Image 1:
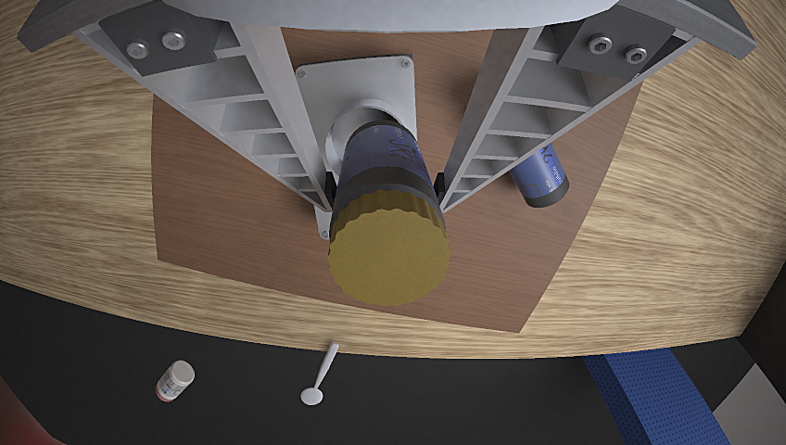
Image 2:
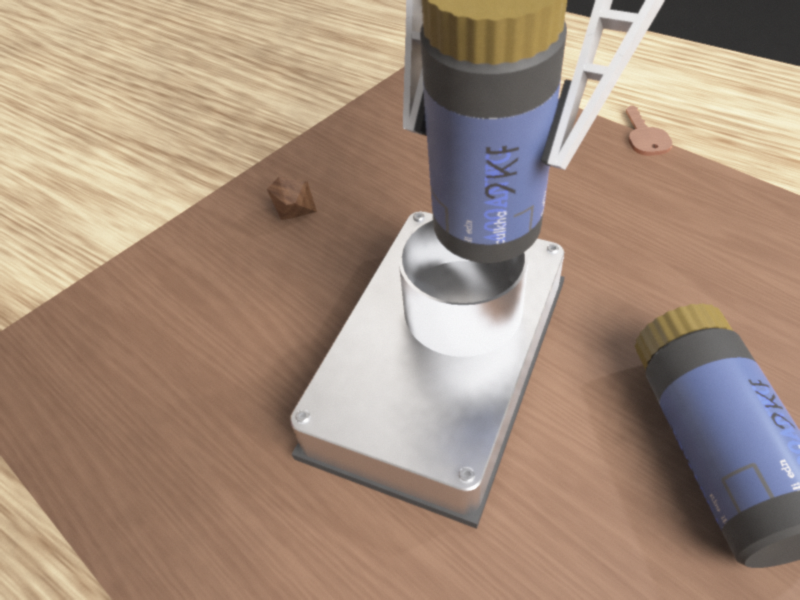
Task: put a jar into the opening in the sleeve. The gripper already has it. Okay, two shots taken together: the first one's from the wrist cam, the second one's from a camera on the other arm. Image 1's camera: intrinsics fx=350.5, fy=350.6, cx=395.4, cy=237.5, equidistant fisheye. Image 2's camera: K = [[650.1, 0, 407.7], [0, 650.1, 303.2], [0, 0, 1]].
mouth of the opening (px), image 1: (366, 148)
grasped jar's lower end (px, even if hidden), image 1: (382, 154)
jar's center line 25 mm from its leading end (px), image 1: (383, 173)
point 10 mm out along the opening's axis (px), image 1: (366, 153)
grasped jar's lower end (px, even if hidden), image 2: (486, 224)
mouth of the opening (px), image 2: (462, 255)
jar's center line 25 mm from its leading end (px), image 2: (488, 174)
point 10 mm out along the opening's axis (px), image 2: (462, 237)
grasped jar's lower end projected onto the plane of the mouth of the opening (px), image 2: (485, 259)
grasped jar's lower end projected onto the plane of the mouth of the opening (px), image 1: (381, 145)

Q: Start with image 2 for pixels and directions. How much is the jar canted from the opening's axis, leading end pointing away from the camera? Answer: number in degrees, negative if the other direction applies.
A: +4

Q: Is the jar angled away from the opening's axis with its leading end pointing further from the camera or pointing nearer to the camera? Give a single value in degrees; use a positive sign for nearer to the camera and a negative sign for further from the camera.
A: -4

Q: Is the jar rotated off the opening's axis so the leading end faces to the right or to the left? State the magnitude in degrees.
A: 1° right

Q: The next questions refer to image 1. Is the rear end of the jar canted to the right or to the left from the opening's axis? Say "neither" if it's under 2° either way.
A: neither

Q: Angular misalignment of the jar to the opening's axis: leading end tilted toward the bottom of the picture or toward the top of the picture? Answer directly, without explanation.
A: up

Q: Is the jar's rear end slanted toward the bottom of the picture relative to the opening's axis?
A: yes

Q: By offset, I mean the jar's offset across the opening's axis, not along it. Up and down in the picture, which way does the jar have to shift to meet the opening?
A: Down

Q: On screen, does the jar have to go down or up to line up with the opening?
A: Down
